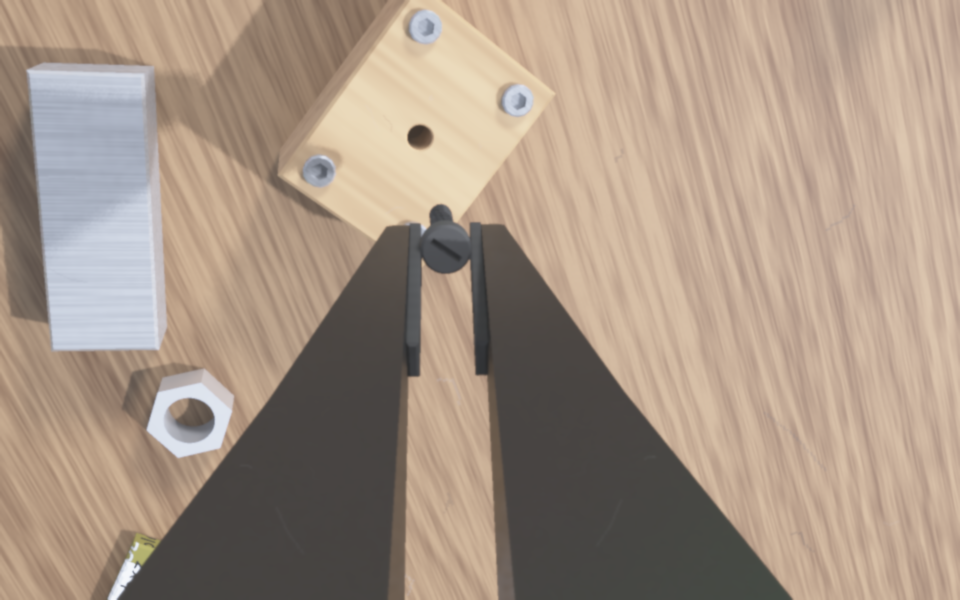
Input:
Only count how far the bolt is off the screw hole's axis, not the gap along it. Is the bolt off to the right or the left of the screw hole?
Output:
It's off to the right.
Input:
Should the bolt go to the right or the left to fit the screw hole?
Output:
It should go to the left.
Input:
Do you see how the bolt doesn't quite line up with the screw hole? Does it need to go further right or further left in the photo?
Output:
It needs to go further left.
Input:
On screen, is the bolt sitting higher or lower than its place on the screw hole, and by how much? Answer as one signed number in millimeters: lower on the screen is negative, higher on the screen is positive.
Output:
-9.3 mm
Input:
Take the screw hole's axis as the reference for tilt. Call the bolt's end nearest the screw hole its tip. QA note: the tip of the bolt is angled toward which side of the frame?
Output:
Right
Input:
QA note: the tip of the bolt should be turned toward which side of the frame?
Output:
Left
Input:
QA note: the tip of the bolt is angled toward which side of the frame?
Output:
Right
